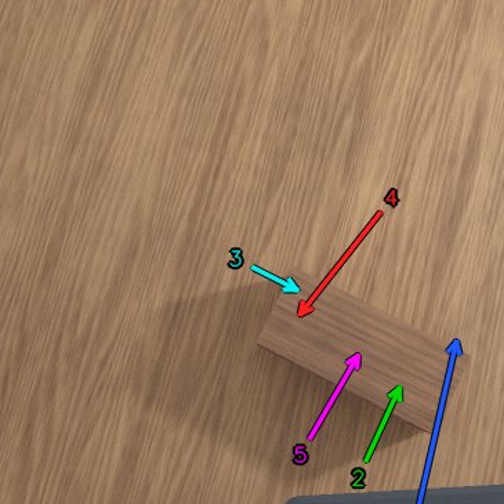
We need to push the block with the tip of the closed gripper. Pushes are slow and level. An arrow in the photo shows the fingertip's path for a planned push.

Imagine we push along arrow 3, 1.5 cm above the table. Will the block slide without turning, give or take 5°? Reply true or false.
true
